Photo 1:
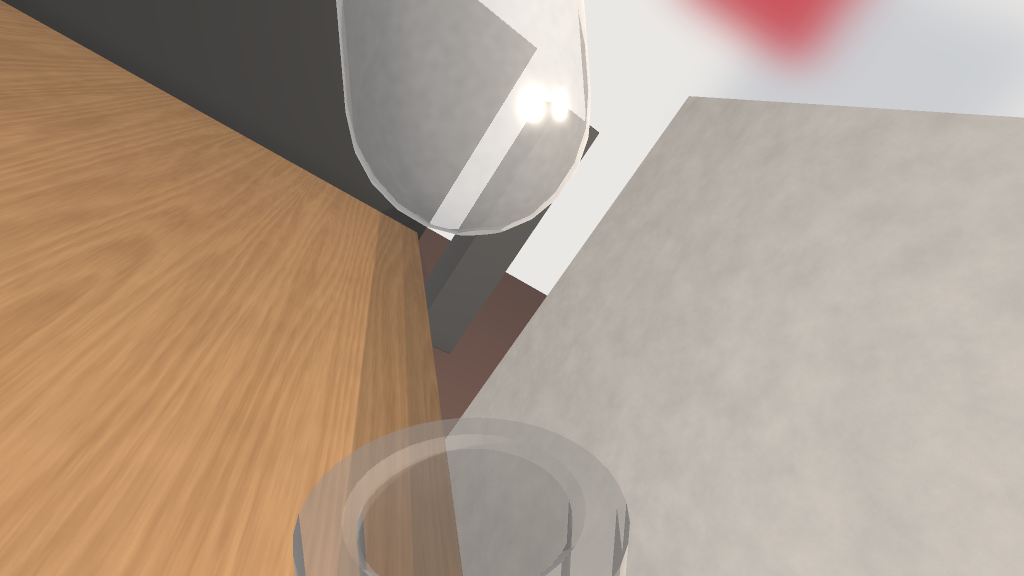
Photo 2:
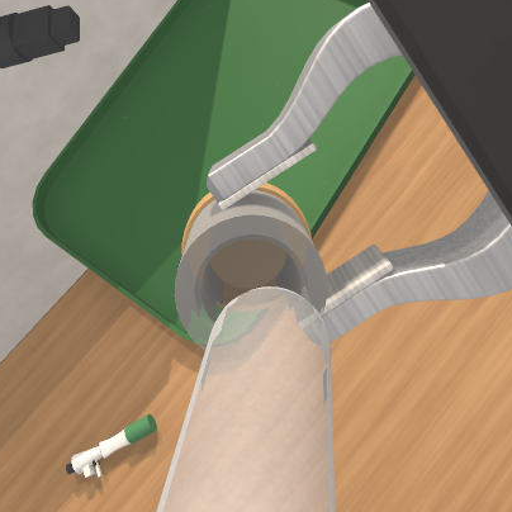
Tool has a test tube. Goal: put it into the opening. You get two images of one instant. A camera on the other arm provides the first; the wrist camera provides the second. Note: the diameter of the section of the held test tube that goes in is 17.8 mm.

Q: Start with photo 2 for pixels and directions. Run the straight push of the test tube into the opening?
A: Not yet. Swing the test tube's rear end 9 degrees right and 10 degrees towards the camera, pivoting on its tip. Move the test tube 3.2 mm left and 3.5 mm away from the camera. Then slide it straight in.
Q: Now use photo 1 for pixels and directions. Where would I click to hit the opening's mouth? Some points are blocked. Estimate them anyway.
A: [466, 498]
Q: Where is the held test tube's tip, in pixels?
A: [480, 232]
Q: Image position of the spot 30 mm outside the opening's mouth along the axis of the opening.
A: [462, 184]
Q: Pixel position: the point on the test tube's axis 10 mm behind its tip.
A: [469, 99]
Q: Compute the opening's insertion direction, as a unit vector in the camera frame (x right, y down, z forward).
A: [-0.01, 0.97, 0.25]
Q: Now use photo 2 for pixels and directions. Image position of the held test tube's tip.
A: [273, 316]
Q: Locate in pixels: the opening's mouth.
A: [251, 290]
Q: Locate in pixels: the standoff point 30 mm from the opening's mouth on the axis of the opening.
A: [257, 349]
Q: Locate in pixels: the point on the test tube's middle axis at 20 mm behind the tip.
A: [262, 400]
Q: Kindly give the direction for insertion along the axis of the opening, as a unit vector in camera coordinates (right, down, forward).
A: [-0.10, -0.07, 0.99]
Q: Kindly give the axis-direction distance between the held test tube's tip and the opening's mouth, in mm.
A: 26.6
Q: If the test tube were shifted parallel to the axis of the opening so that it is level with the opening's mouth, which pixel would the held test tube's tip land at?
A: [265, 271]
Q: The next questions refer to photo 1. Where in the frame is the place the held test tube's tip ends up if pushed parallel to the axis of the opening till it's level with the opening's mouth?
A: [481, 531]
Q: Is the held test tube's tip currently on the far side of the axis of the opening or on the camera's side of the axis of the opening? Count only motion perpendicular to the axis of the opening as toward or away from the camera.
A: camera's side
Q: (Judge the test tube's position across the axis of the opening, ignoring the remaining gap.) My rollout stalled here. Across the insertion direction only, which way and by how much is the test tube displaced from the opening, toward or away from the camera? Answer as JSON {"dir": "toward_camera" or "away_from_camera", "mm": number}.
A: {"dir": "toward_camera", "mm": 4.6}
